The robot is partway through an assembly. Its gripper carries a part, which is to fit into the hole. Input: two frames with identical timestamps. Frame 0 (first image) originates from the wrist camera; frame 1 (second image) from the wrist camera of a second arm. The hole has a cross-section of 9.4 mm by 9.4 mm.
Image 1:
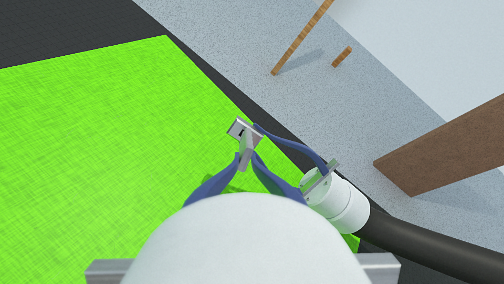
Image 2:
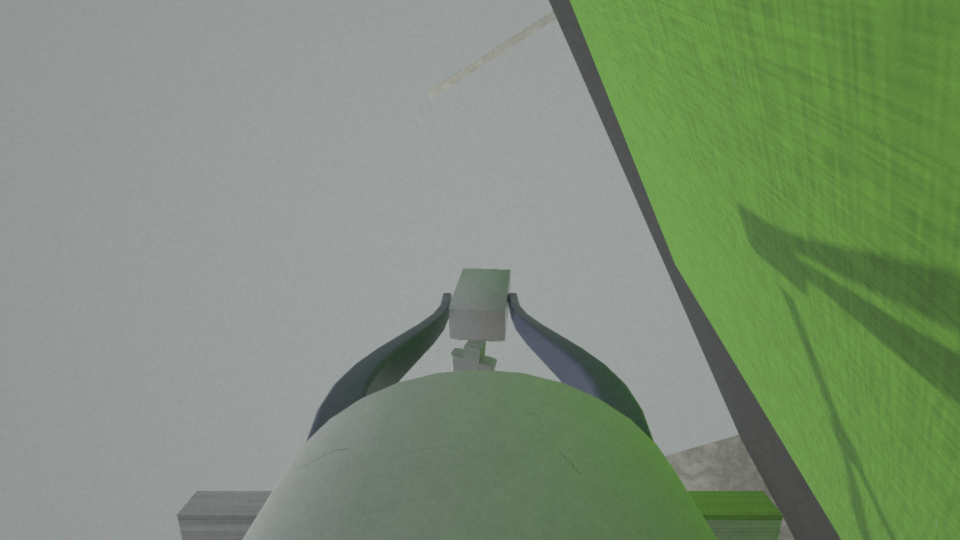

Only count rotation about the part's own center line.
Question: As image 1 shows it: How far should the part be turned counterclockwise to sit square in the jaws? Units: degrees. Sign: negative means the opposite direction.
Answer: 22
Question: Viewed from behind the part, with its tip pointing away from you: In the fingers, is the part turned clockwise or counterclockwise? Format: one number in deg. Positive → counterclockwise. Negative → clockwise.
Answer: -22
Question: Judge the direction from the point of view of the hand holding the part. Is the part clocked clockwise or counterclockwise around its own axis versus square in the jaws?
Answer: clockwise
